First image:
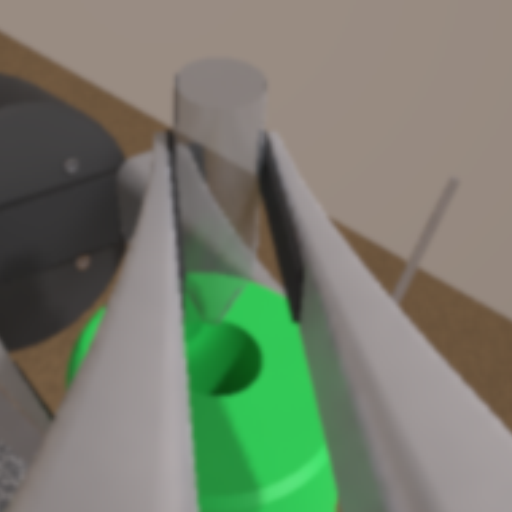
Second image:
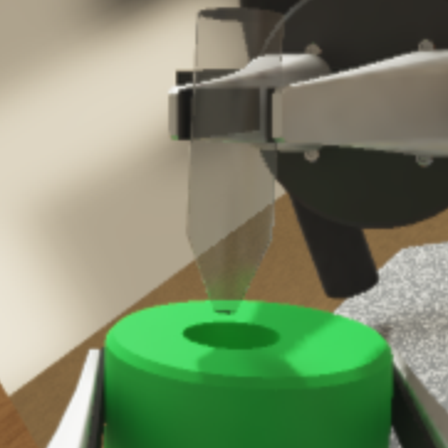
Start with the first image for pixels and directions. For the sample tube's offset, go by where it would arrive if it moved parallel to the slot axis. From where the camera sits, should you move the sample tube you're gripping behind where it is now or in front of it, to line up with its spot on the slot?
In front
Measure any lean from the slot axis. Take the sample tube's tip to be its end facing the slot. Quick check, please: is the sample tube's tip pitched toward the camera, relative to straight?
No
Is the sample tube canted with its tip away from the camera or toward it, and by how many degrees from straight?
Tip away from the camera, 3°
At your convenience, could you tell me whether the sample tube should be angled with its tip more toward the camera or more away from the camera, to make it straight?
Toward
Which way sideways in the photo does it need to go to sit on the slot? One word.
right
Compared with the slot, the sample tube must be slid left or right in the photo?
Right
